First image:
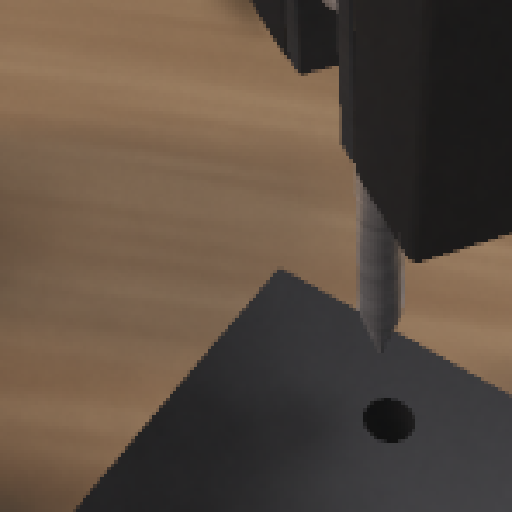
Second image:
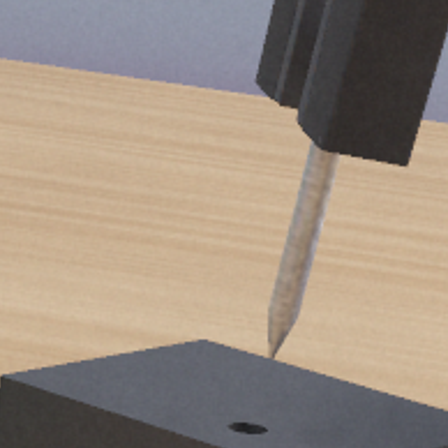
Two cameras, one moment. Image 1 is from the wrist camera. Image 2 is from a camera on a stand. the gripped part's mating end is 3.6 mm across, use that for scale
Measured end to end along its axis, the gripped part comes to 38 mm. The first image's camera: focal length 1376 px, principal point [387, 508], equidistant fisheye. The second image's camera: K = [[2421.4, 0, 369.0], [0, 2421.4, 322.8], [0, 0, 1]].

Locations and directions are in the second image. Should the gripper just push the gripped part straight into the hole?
Not yet. Tilt the gripped part's rear end 8° to the left and 3° away from the viewer, pivoting on its tip. Move the gripped part 1.8 mm to the left and 1.3 mm away from the viewer. Then push it straight in.
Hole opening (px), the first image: [389, 420]
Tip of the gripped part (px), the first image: [381, 350]
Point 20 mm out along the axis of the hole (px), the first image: [427, 276]
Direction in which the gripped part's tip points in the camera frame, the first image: [0.00, 0.53, 0.85]
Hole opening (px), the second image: [247, 428]
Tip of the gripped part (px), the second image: [271, 358]
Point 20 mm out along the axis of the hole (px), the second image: [266, 257]
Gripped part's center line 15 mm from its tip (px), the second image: [304, 233]
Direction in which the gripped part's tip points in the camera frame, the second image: [-0.25, 0.93, 0.26]
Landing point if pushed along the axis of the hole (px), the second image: [262, 433]
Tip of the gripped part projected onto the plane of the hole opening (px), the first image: [367, 408]
